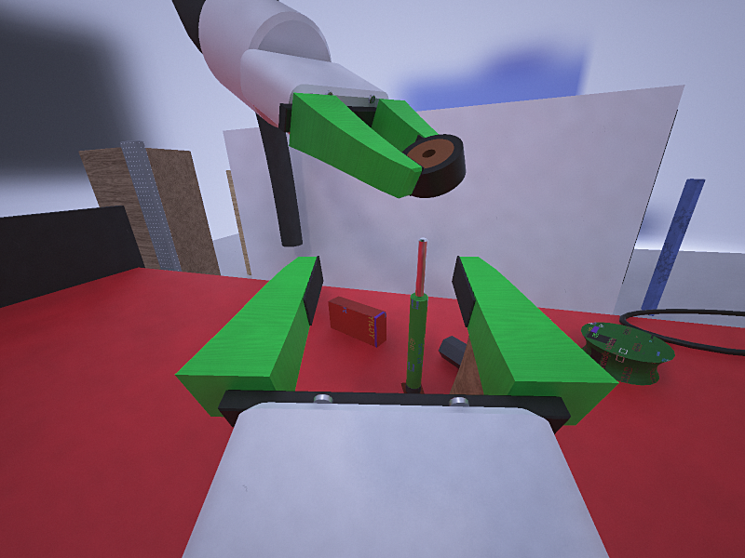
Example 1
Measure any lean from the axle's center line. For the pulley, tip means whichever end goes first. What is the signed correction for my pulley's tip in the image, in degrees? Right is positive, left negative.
-14°

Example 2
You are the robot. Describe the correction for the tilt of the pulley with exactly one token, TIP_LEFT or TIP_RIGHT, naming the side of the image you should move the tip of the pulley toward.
TIP_LEFT

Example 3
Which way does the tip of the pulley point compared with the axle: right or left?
Right

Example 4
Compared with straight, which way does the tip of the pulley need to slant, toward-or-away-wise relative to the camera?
Toward the camera

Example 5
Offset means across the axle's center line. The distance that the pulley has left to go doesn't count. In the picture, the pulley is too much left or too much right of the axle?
Too much right

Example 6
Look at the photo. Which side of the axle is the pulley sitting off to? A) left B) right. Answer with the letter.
B

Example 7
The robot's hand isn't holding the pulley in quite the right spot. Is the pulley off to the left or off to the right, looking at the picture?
It's off to the right.
